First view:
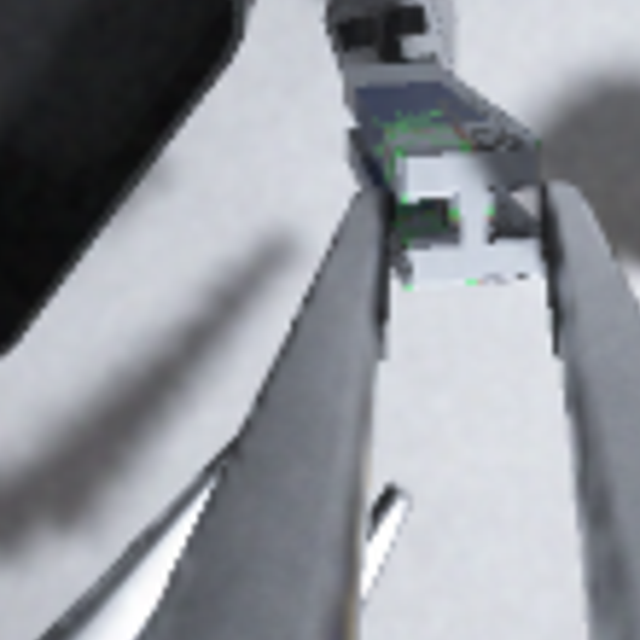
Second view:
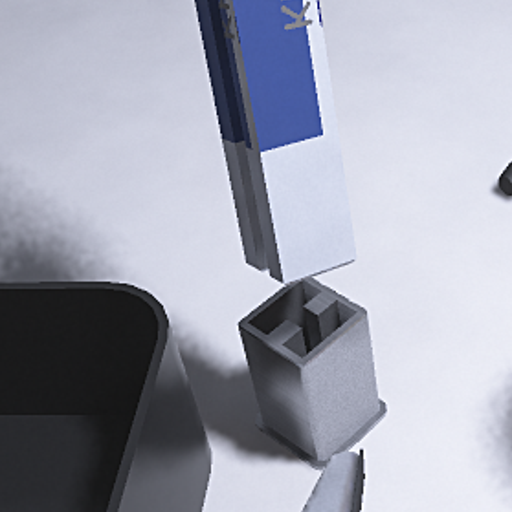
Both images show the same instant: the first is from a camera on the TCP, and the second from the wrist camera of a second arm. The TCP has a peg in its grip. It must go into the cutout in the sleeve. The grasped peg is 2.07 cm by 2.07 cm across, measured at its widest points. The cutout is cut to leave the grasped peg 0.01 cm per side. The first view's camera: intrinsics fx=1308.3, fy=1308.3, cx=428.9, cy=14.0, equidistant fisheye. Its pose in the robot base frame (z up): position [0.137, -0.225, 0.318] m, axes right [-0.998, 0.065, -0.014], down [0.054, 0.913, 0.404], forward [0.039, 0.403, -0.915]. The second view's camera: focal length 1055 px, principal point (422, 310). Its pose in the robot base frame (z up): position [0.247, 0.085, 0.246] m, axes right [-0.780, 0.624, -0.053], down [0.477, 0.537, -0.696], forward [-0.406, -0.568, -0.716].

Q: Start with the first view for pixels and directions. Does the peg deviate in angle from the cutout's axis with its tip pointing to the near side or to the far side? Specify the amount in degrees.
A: far side, 20.3 deg

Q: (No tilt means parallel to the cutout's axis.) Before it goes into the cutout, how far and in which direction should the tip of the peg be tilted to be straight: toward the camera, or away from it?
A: 20.3° toward the camera

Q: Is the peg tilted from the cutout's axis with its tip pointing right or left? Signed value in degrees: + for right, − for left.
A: -7.1

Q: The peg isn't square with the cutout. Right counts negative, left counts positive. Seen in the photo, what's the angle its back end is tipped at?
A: -7.1°

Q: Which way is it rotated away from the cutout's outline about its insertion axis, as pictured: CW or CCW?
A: CW

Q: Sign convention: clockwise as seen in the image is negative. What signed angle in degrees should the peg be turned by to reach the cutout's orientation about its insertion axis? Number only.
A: 12.9

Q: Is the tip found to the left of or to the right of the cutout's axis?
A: right

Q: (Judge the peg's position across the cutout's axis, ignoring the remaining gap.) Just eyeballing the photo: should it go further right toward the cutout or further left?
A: It should go further left.

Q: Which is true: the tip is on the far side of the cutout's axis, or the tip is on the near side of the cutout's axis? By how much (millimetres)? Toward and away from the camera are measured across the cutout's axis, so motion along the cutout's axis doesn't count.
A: far side, 3.7 mm

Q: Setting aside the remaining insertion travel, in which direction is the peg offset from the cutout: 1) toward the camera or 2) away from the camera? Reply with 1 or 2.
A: 2
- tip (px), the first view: (390, 110)
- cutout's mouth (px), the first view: (390, 52)
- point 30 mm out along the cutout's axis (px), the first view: (384, 113)
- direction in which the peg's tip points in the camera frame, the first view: [-0.14, -0.07, 0.99]
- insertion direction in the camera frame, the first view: [0.01, -0.40, 0.91]
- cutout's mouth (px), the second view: (302, 317)
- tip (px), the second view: (301, 265)
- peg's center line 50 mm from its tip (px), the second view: (267, 67)
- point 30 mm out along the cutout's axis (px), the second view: (286, 234)
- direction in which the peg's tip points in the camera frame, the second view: [0.11, 0.90, 0.41]
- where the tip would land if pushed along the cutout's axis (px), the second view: (312, 323)
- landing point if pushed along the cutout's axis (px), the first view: (394, 66)
